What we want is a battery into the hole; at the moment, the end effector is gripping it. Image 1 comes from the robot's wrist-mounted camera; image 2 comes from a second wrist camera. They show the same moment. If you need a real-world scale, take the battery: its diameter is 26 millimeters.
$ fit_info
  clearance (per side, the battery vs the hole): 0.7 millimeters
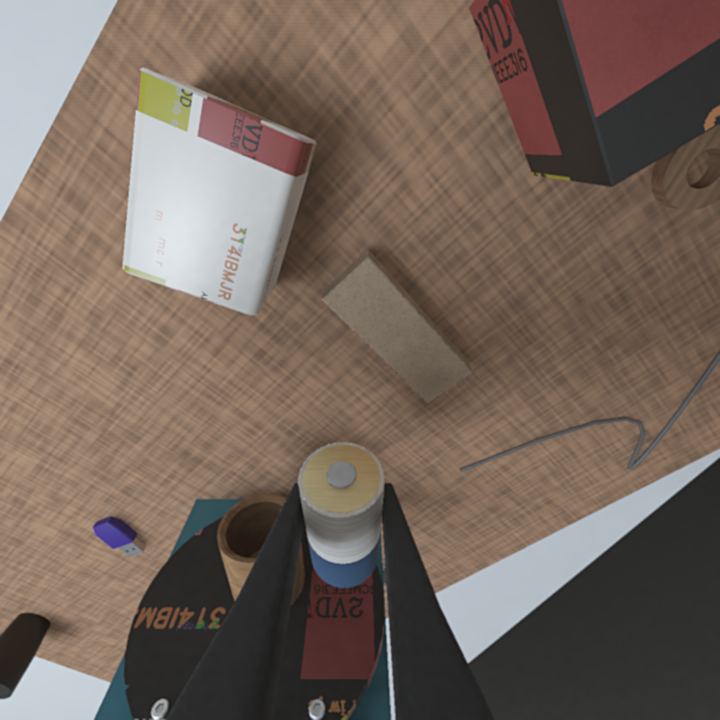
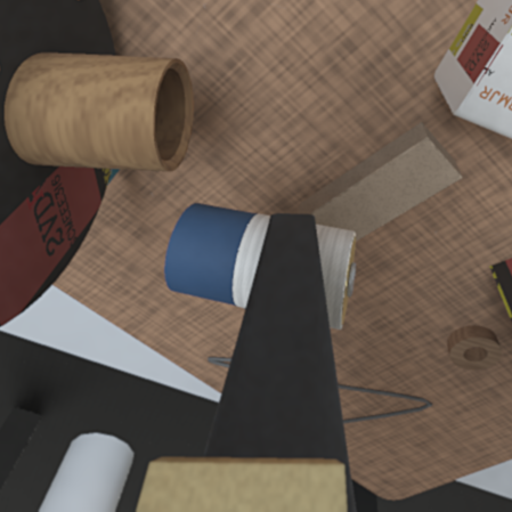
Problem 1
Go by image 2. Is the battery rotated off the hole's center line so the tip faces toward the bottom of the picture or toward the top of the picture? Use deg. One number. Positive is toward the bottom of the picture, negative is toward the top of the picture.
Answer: -6
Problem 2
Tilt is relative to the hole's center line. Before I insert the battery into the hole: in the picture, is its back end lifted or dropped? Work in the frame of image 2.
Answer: Dropped
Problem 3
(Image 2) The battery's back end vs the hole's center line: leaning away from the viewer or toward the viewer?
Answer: toward
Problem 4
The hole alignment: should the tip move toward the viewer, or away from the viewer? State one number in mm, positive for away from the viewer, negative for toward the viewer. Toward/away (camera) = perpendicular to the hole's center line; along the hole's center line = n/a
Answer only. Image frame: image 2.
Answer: -11.2
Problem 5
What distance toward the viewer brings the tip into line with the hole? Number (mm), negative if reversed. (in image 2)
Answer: 11.2
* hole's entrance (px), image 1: (258, 525)
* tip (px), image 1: (345, 551)
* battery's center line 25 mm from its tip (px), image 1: (343, 518)
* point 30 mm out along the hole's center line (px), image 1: (248, 473)
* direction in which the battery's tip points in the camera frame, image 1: [0.00, 0.77, 0.63]
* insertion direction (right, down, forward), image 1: [0.00, 0.87, 0.49]
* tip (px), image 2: (186, 245)
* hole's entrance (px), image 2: (176, 114)
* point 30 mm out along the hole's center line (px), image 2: (276, 119)
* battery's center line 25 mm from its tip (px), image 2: (264, 261)
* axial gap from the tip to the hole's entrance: 3.9 mm
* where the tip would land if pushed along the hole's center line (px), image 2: (174, 244)
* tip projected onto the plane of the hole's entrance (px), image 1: (345, 557)
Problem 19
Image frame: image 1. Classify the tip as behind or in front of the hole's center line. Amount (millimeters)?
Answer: 22.9 mm in front
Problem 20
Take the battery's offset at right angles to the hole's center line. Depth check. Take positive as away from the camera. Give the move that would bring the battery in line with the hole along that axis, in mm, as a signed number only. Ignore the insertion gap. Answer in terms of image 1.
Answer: +22.9
